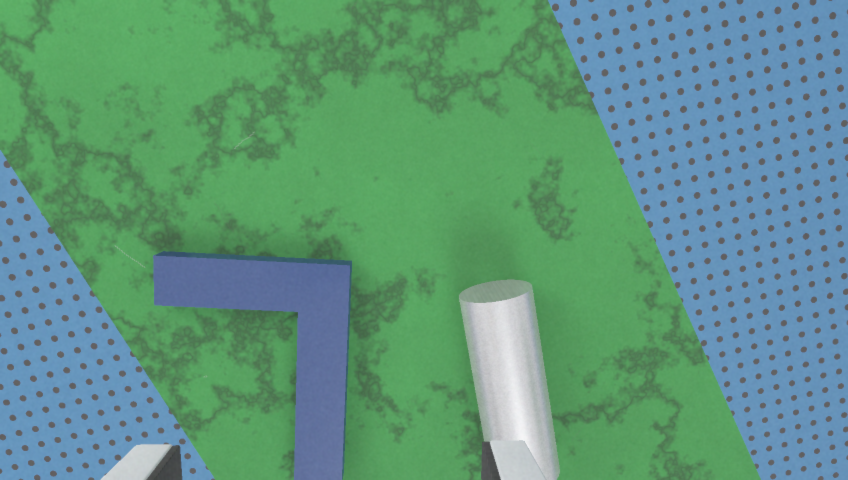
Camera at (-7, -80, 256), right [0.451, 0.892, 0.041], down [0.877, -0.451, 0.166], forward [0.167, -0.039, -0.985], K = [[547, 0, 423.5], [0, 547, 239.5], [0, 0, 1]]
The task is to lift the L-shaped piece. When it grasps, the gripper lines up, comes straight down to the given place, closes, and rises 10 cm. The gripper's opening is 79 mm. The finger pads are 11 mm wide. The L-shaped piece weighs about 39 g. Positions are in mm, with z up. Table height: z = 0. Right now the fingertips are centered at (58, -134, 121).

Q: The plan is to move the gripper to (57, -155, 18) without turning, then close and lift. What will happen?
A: The fingers miss it, and close on air.
